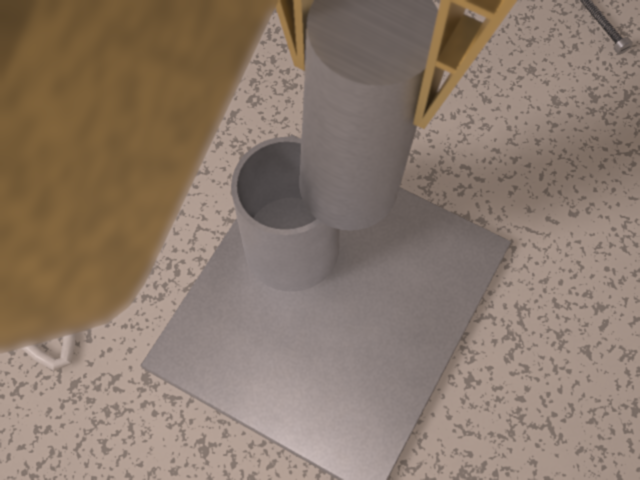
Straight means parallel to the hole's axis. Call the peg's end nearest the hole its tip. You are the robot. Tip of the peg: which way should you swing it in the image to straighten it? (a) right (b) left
a
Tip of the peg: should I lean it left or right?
Right.
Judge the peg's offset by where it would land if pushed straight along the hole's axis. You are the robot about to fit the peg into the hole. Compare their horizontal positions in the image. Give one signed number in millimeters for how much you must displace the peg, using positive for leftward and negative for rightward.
+15.5 mm
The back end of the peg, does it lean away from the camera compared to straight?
No
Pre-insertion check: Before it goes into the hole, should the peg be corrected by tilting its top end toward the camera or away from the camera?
Its top end should be tilted 1.6° away from the camera.
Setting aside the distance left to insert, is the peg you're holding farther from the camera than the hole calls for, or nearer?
Nearer
